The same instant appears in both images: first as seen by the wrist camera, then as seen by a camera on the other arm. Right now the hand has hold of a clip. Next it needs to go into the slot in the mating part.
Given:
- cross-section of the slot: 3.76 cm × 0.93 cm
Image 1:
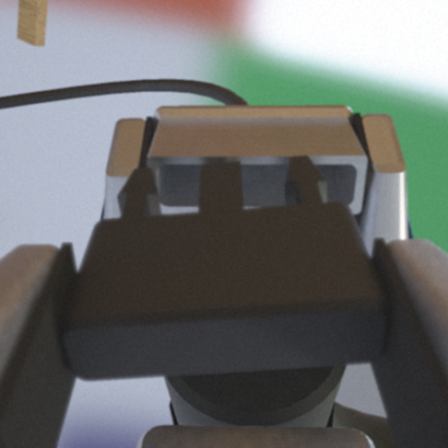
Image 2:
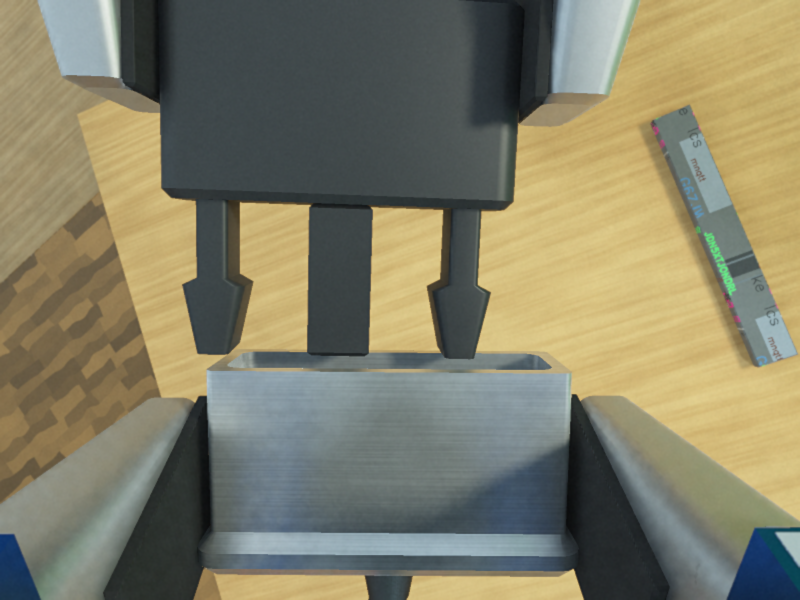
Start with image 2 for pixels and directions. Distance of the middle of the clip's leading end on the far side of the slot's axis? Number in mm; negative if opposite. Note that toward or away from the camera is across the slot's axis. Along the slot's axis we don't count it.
2.1
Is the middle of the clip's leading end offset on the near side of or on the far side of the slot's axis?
Far side
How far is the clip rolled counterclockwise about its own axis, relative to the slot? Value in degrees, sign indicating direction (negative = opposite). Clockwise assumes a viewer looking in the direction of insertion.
4
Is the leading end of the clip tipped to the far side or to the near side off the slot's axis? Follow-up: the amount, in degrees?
Far side, 1 degree
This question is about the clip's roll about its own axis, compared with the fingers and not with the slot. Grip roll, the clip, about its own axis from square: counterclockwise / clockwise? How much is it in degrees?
Counterclockwise, 4 degrees
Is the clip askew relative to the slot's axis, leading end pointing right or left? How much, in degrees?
Left, 1 degree
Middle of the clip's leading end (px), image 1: [222, 180]
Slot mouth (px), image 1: [256, 185]
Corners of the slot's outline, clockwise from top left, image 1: [155, 164], [358, 163], [353, 206], [158, 206]
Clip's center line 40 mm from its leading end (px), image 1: [224, 342]
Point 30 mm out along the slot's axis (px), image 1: [263, 290]
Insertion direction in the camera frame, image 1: [0.02, -0.47, 0.88]
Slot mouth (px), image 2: [390, 360]
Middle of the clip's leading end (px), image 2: [339, 349]
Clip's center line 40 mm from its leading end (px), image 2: [346, 9]
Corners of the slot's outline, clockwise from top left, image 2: [223, 367], [244, 351], [536, 353], [555, 370]
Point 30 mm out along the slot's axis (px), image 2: [391, 104]
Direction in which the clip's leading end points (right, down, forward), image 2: [-0.03, 0.99, 0.12]
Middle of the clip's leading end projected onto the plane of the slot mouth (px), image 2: [339, 356]
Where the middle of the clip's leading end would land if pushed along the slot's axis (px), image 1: [222, 177]
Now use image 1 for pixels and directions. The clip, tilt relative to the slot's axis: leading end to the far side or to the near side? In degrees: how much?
Near side, 1 degree
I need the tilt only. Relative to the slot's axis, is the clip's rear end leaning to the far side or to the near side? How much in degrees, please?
Far side, 1 degree
